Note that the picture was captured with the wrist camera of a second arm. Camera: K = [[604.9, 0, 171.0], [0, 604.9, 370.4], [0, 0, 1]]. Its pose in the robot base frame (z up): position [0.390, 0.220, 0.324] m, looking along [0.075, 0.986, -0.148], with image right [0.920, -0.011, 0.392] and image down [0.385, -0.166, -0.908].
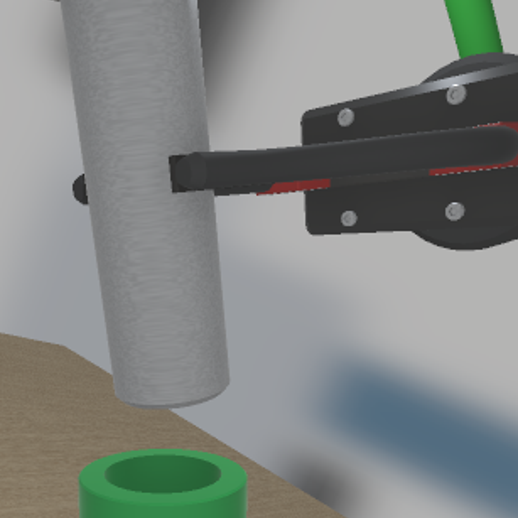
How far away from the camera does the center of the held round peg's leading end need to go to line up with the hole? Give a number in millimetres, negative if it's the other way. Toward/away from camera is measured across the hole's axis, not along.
-2.7

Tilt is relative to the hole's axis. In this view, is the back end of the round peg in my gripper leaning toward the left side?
Yes

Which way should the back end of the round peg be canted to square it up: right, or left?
It should be canted right.

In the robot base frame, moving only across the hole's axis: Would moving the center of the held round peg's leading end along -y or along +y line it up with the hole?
-y

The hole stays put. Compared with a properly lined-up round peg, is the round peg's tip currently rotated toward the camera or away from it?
The tip is rotated 6° away from the camera.

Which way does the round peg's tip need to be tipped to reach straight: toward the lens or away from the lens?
Toward the lens, by 6°.

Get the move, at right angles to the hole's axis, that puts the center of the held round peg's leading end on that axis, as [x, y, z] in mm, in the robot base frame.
[-2.1, -2.7, -0.9]

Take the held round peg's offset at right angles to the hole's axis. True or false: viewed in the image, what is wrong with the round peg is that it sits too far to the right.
True

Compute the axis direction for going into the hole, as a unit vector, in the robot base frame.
[0.39, 0.00, -0.92]
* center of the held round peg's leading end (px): (173, 392)
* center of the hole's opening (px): (162, 472)
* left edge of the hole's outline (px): (104, 472)
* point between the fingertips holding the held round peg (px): (125, 182)
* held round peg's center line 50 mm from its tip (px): (145, 146)
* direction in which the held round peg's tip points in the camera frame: [0.11, 0.96, 0.26]
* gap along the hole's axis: 16.9 mm
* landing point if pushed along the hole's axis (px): (173, 468)
